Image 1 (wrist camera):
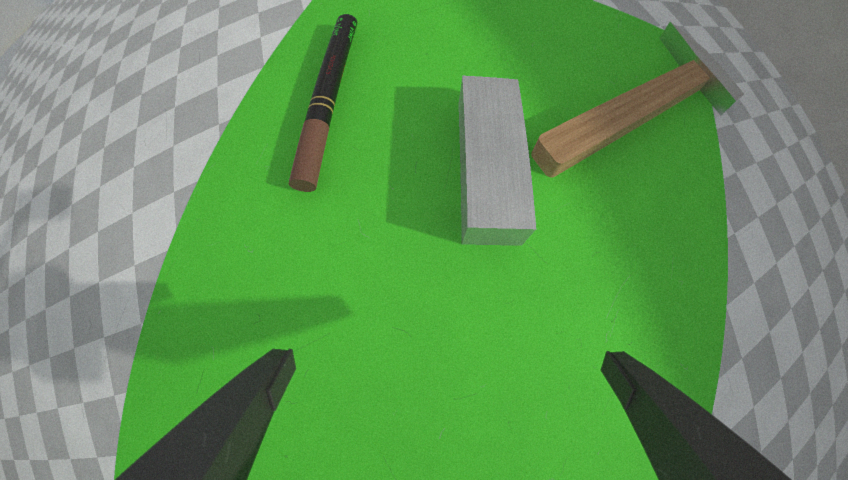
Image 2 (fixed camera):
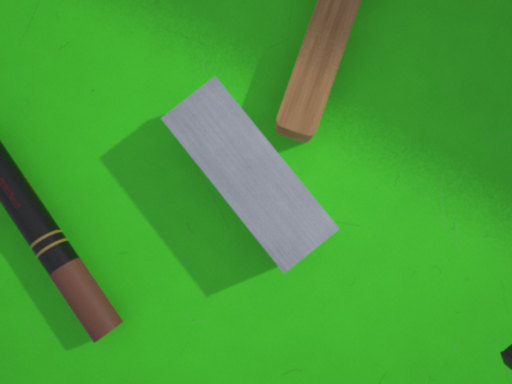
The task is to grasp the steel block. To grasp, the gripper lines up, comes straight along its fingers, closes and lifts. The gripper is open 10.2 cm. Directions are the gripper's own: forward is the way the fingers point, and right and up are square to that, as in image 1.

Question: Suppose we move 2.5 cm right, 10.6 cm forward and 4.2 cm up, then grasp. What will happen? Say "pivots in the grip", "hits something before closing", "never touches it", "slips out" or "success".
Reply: success

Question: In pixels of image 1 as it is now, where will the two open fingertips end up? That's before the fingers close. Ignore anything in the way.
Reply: (396, 179) and (574, 186)
